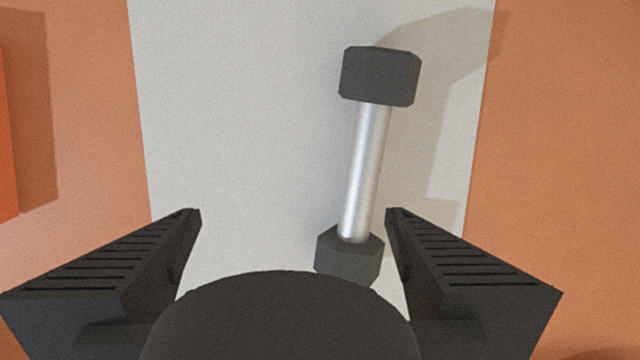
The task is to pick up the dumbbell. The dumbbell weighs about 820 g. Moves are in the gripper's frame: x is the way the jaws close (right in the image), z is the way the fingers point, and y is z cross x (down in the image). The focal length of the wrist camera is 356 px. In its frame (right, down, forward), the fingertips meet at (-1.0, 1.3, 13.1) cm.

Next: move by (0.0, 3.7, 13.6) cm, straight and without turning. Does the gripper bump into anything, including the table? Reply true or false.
true

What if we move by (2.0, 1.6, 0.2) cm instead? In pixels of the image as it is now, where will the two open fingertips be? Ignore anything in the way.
(261, 247) and (430, 245)

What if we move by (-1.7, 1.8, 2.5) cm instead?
(183, 214) and (332, 213)

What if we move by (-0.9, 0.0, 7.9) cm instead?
(221, 130) and (342, 131)

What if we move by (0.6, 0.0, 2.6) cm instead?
(231, 179) and (386, 179)

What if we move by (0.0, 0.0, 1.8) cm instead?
(213, 189) and (376, 188)

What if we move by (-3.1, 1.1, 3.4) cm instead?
(156, 190) and (302, 190)

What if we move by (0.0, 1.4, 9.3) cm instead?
(244, 142) and (354, 142)

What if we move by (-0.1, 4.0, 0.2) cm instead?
(214, 288) and (370, 286)
